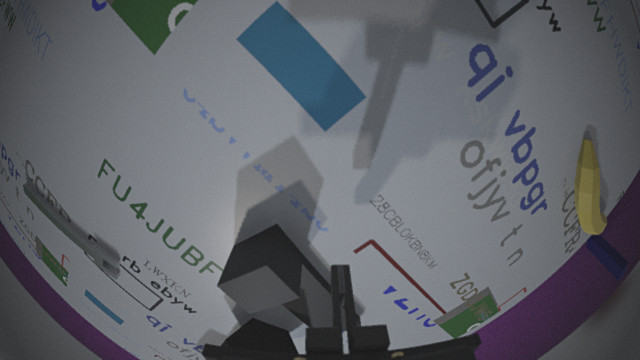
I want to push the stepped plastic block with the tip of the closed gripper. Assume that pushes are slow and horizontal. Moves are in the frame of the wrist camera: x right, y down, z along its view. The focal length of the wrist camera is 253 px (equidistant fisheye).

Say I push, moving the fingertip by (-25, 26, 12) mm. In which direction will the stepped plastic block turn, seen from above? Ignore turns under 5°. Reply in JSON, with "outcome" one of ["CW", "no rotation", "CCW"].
{"outcome": "no rotation"}

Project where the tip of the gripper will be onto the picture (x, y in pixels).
(295, 303)

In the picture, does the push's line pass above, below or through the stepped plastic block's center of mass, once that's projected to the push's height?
Through it
